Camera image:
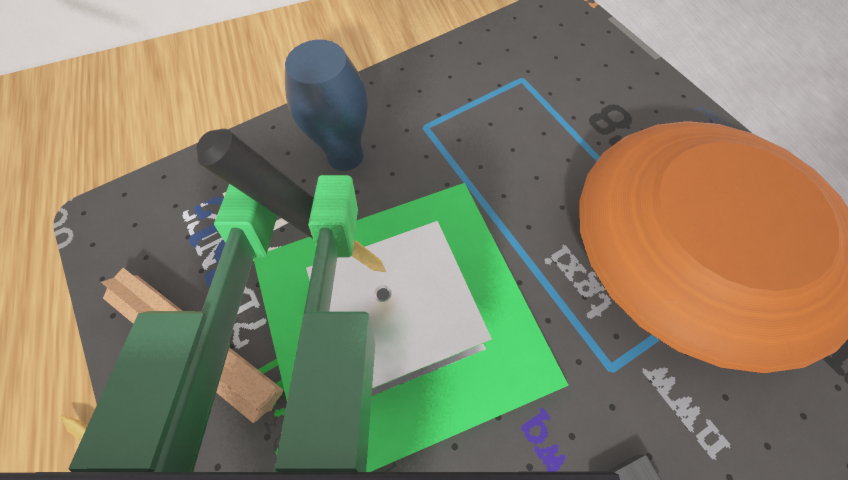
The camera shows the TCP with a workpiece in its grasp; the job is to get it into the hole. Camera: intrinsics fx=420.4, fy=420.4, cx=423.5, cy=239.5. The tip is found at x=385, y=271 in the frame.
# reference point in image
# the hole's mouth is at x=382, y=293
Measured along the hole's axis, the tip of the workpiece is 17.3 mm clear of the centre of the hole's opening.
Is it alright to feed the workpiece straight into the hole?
Not yet. Swing the workpiece's upper end 20.0 deg right and 7.5 deg to the near side, pivoting on its tip. Move the workpiece 3.6 mm left and 2.0 mm to the near side. Then push it straight in.
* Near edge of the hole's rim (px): x=384, y=299
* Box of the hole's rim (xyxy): [376, 287, 389, 299]
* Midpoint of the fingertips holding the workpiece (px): x=297, y=193
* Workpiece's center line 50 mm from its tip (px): x=301, y=210
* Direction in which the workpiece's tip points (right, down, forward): [0.38, 0.40, 0.83]
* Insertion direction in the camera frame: [0.02, 0.42, 0.91]
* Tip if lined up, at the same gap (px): x=377, y=279
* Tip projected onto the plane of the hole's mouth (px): x=389, y=286
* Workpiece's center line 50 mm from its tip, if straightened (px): x=365, y=204
